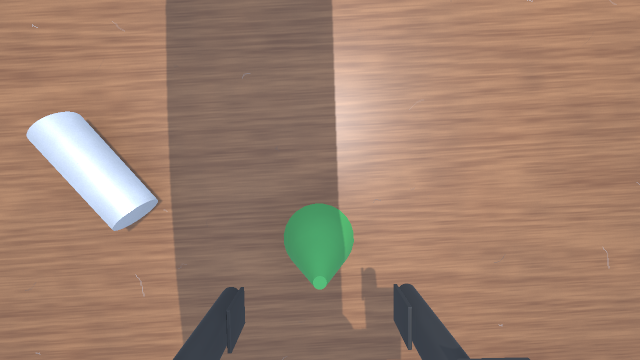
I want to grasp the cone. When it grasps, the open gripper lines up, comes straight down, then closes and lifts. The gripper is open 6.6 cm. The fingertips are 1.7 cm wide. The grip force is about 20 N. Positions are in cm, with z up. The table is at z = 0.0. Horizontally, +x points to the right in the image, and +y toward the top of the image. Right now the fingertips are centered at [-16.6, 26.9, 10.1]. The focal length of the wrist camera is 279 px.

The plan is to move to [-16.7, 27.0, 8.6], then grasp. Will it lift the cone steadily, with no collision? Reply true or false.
false
